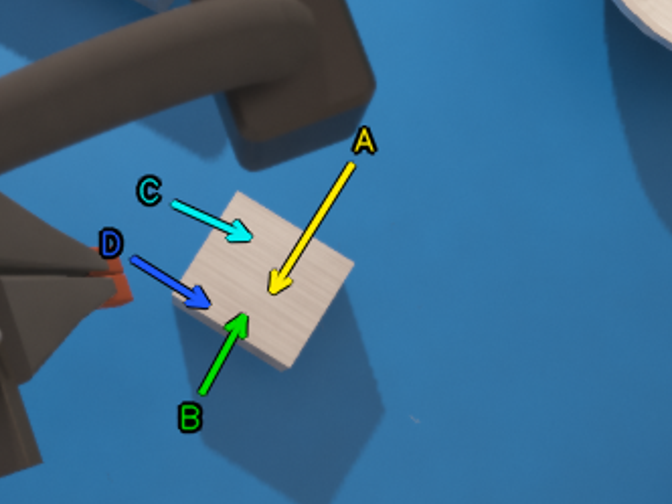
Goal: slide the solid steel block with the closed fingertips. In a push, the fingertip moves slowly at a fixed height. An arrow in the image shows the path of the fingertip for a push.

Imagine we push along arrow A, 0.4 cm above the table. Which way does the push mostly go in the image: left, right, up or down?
down

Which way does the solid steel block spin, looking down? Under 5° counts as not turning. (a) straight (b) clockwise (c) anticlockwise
b
